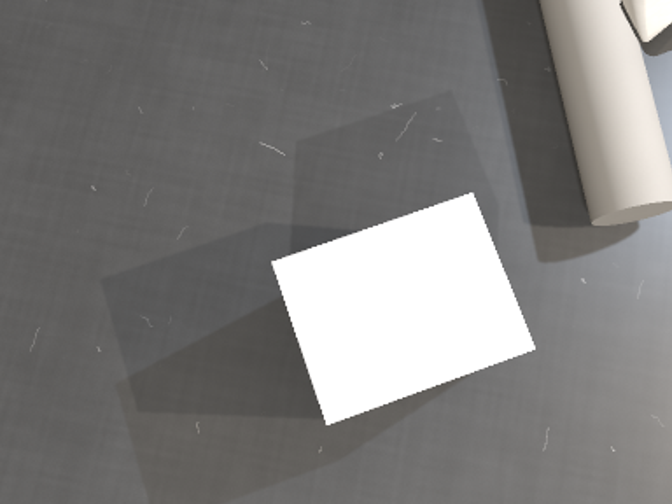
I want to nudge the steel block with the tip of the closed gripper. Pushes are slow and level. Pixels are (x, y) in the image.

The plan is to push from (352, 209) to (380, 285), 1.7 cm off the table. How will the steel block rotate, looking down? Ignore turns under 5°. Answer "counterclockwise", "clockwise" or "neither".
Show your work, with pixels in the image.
In the image, it goes mostly down.
The center of mass is at (394, 317). Projected to the push's height, it's at (392, 321).
The push's line passes through the center of mass.
Pushing down, through the center of mass, slides it with almost no turn.
Answer: neither
